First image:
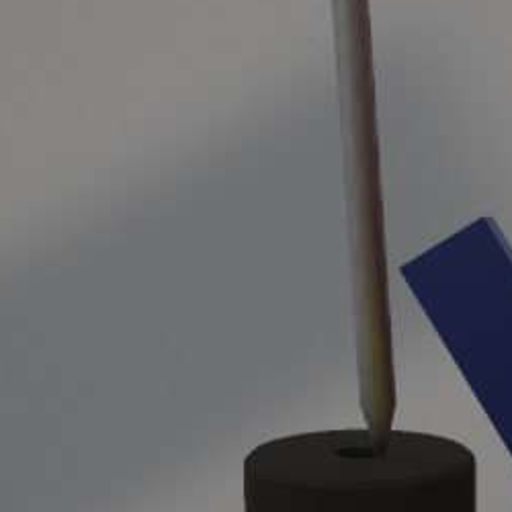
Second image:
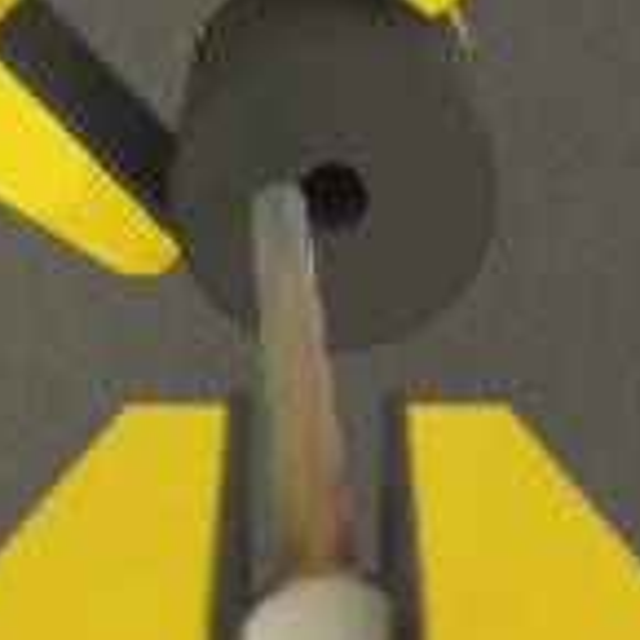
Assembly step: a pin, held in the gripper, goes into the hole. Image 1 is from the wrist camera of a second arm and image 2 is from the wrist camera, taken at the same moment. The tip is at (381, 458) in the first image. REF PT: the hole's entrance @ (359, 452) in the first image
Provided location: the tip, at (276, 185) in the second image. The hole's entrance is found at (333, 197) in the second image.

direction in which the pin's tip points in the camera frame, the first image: [0.07, 1.00, 0.07]
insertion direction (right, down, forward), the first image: [0.01, 1.00, 0.08]
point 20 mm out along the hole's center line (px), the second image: (335, 347)
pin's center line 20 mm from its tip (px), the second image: (290, 318)
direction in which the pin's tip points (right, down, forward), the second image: [-0.06, -0.12, 0.99]
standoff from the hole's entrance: 0.0 cm
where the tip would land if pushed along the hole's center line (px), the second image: (276, 184)
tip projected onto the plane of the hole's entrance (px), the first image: (381, 460)
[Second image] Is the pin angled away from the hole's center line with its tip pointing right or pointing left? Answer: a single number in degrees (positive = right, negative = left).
-3
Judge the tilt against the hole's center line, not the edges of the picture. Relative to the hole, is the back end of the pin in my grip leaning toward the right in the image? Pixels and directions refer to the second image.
Yes
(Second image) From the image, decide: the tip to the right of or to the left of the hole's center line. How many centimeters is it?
0.3 cm left
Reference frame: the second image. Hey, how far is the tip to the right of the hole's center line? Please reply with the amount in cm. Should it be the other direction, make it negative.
-0.3
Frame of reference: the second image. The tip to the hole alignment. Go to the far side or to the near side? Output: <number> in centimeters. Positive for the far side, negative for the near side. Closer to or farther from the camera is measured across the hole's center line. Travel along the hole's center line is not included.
+0.1
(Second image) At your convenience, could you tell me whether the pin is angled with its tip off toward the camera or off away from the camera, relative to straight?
Away
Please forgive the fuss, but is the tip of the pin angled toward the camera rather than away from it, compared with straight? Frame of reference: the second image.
No
